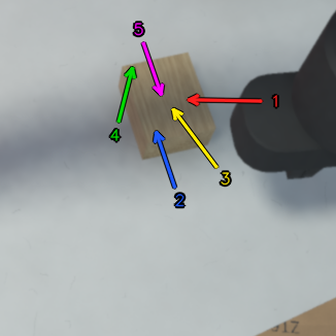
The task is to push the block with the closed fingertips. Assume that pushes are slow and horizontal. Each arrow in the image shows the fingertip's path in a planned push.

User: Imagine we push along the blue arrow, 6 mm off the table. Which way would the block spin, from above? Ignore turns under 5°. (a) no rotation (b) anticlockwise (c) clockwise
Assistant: c
